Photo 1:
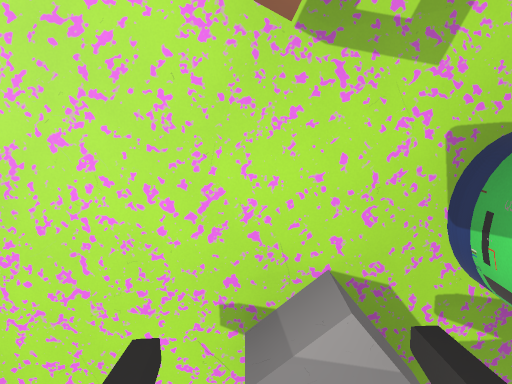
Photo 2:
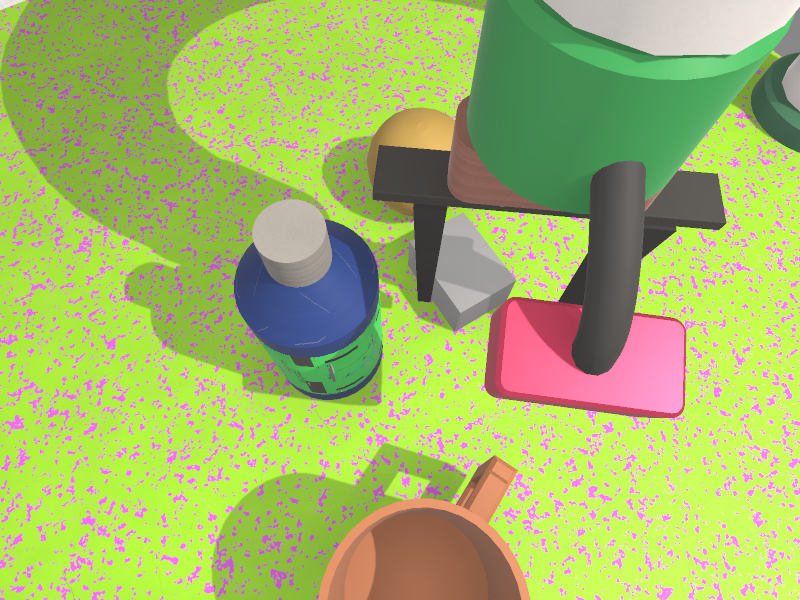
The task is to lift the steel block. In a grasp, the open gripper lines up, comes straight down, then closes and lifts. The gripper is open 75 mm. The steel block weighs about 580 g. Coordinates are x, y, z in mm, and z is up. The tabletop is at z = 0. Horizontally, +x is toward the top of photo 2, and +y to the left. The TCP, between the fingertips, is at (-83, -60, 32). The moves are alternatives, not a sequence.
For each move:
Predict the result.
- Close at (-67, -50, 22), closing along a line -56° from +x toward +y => It's held firmly, and lifts cleanly.
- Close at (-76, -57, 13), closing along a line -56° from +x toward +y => It's held firmly, and lifts cleanly.
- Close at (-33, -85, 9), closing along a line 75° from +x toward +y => A finger hits the steel block on the way in.
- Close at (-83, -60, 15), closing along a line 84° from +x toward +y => It slips out as the fingers close.
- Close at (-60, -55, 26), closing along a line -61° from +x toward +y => It's held firmly, and lifts cleanly.
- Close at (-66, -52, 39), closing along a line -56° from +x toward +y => The fingers miss it, and close on air.
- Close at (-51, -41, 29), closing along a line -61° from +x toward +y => It's held firmly, and lifts cleanly.
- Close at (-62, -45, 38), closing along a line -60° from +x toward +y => The fingers miss it, and close on air.
